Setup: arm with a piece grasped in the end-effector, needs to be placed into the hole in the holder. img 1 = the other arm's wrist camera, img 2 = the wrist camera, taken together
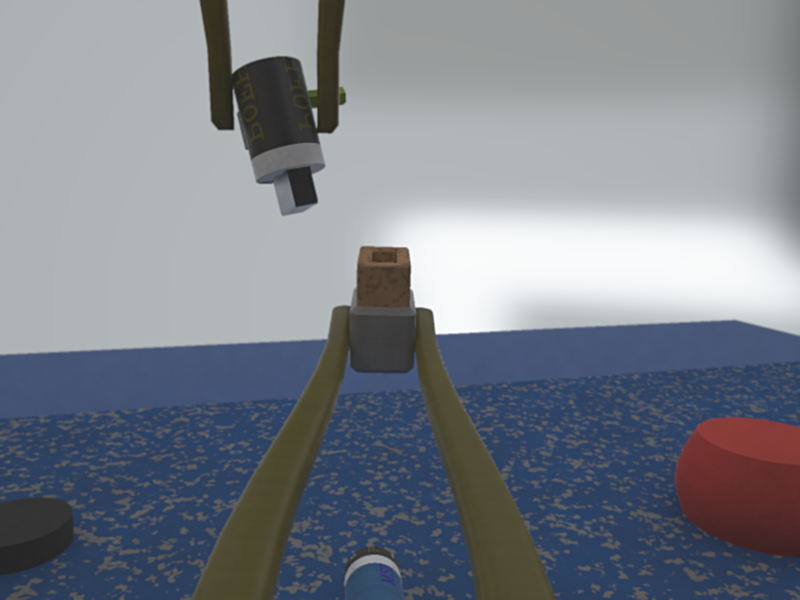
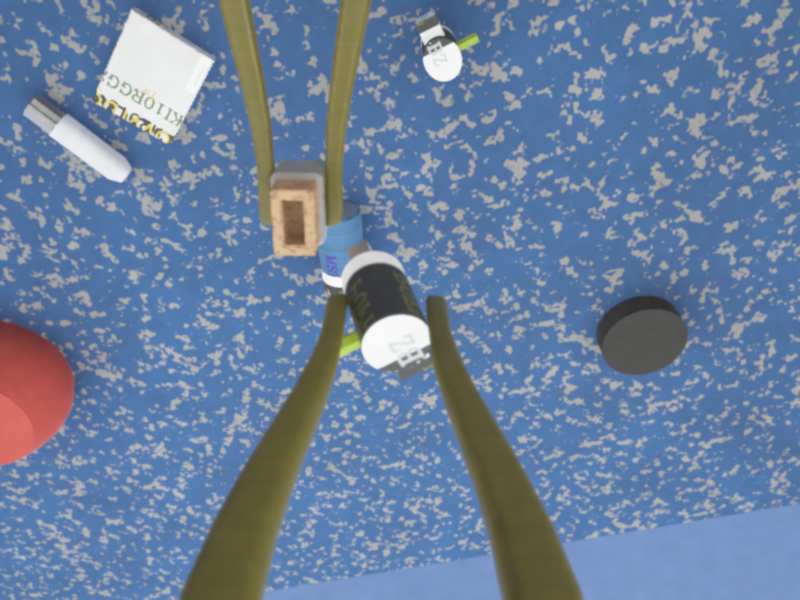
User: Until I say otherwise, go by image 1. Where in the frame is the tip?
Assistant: [299, 209]
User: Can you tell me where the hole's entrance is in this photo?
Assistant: [384, 255]
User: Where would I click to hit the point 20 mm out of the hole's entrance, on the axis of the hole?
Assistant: [386, 169]
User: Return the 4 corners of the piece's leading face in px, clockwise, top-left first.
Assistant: [282, 216], [295, 207], [317, 203], [303, 212]
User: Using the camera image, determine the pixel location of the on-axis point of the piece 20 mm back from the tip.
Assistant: [279, 128]
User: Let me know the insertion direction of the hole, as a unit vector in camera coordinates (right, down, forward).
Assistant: [-0.03, 0.95, 0.30]
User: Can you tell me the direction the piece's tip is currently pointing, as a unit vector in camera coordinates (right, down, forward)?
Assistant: [0.23, 0.97, 0.06]
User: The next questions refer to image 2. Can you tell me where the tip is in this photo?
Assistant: [366, 259]
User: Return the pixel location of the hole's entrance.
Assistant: [293, 223]
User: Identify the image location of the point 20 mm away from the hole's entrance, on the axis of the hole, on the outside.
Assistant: [283, 252]
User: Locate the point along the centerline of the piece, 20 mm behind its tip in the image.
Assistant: [383, 307]
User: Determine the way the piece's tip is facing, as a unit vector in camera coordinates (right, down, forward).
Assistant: [-0.26, -0.65, 0.71]
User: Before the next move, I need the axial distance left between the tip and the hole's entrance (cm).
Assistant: 0.91
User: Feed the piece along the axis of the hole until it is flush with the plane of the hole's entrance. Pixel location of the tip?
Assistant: [367, 246]
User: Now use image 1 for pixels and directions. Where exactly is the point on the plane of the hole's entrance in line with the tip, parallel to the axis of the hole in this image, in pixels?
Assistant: [300, 246]
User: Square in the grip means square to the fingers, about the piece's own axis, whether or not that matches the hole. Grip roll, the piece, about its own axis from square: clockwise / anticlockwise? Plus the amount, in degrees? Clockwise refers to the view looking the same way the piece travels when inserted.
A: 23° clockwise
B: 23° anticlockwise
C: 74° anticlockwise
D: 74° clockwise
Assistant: B
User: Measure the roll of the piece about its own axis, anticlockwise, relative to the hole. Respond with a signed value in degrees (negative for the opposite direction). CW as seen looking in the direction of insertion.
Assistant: +25
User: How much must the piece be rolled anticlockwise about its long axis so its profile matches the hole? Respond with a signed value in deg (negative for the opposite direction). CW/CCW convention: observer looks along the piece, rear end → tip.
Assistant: -25
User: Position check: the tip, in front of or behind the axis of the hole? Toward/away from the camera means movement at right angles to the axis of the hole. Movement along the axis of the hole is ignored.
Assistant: behind
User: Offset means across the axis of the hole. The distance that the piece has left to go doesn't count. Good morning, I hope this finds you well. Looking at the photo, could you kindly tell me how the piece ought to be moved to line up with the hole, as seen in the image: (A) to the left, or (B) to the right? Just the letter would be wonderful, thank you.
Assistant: B
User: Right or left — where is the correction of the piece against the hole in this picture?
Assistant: Right
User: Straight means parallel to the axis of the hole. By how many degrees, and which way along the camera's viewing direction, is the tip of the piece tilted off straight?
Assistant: 15° toward the camera
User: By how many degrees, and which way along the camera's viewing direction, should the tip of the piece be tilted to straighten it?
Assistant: 15° away from the camera
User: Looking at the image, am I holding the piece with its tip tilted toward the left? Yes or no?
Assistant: No
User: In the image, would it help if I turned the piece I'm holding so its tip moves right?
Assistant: No
